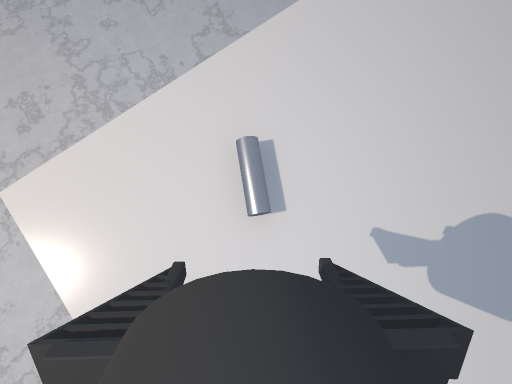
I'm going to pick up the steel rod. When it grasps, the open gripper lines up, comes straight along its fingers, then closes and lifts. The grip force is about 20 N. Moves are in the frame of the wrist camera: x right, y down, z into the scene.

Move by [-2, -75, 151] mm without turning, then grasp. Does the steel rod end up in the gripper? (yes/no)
no

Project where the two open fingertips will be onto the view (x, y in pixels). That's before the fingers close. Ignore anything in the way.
[221, 156] and [283, 155]

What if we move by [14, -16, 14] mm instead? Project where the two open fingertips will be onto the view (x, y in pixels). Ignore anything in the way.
[219, 230] and [338, 228]

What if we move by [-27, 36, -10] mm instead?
[122, 352] and [266, 348]
